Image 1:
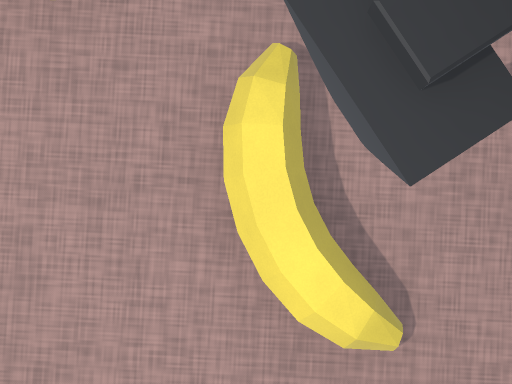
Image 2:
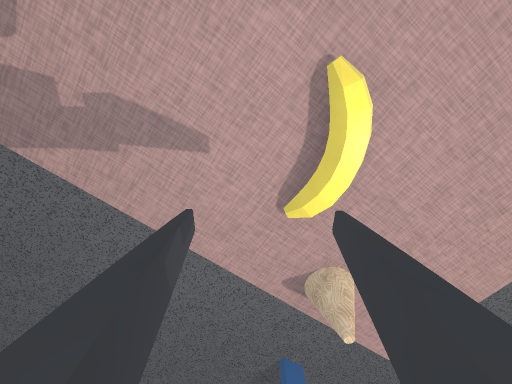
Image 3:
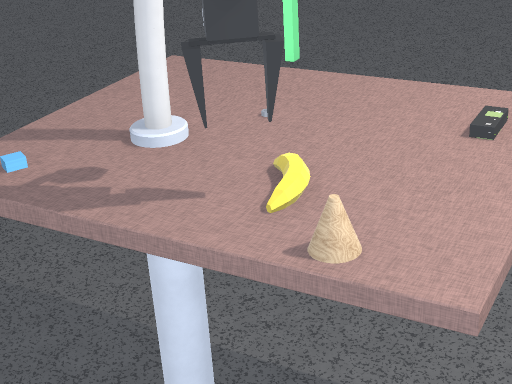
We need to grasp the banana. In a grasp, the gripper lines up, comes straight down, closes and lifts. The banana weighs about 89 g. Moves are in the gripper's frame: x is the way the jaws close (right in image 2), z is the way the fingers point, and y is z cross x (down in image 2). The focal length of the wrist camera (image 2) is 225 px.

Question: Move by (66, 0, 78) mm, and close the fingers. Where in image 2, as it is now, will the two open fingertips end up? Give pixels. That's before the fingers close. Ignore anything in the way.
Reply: (293, 174) and (381, 175)

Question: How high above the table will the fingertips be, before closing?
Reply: 24 mm

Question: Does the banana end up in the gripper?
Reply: No.

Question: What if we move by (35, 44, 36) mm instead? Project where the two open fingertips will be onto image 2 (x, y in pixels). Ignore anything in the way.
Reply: (256, 245) and (355, 246)

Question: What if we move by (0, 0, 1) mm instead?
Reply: (194, 219) and (333, 220)
